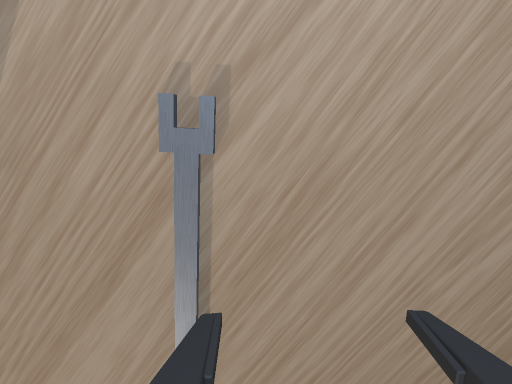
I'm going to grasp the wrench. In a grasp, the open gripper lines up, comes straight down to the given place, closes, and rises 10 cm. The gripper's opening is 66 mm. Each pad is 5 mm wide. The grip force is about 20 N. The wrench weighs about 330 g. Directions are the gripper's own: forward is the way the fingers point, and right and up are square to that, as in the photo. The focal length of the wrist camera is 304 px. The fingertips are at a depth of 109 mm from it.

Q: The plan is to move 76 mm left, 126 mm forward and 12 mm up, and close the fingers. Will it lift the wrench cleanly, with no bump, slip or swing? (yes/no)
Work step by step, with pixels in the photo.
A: Open fingertips: [135, 198] and [224, 197]
Their height above the table: 7 mm
Way in: clear.
The fingers overlap it by 3 mm from their tips.
Width at the pads: 17 mm
Once gripped, the pads press on it head-on.
Weight: about 330 g
Center of mass: [187, 223], 21 mm horizontally from the middle of where it's gripped
The pads can hold that.
Answer: yes

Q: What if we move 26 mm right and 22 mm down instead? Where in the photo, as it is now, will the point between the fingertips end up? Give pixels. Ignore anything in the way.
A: [382, 367]

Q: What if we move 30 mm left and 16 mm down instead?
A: [231, 354]

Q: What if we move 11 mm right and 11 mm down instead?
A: [341, 343]

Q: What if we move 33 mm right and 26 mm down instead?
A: [397, 375]
